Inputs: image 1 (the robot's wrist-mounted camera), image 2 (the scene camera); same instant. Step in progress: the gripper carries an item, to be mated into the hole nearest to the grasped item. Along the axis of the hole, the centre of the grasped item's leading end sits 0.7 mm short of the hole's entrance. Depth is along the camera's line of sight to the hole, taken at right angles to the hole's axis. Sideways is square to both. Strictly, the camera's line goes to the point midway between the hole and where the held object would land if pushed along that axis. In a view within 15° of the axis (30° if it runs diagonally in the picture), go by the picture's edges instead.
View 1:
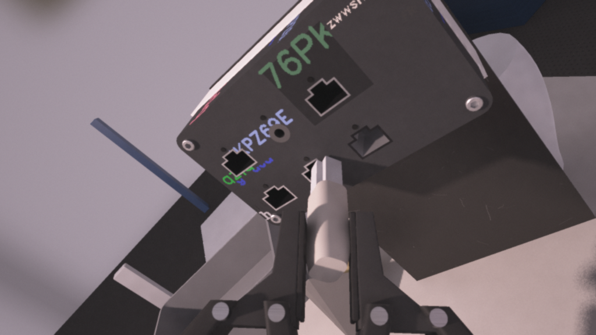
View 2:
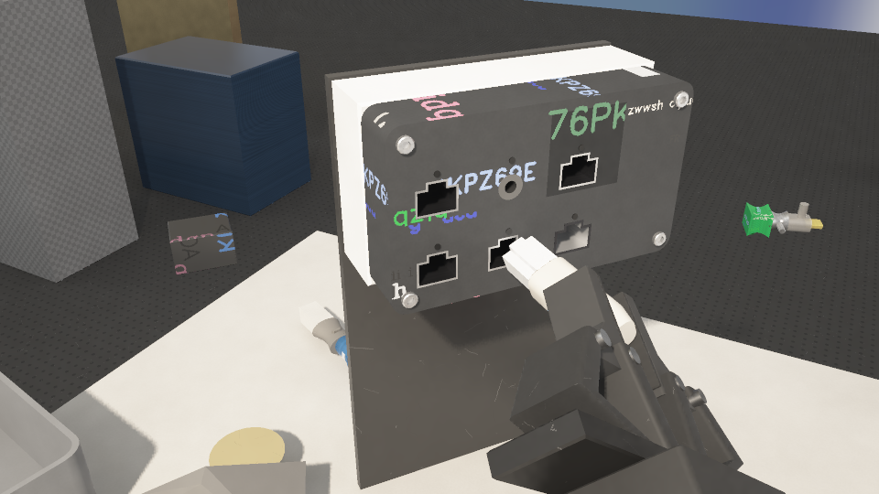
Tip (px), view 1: (327, 168)
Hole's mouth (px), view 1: (320, 172)
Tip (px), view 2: (519, 252)
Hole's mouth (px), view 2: (507, 255)
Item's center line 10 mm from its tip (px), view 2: (537, 268)
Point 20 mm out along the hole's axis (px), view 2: (540, 285)
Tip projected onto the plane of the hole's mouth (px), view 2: (517, 251)
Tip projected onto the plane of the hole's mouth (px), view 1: (327, 167)

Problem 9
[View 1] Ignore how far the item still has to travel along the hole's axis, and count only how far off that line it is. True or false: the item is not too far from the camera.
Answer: True

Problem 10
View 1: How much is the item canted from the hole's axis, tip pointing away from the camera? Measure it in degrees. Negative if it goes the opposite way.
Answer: 1

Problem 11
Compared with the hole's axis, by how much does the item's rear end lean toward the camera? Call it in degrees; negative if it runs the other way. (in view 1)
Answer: 1

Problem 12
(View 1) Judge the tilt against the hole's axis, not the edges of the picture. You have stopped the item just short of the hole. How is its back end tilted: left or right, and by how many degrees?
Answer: Right, 7°

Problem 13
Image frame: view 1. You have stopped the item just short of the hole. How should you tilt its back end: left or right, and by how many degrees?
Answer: Left, 7°

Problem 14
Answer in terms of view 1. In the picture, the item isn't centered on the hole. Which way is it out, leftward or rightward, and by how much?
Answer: Rightward, 2 mm

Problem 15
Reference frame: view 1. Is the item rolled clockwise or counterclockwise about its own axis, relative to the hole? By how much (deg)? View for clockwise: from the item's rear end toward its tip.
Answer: Counterclockwise, 23 degrees
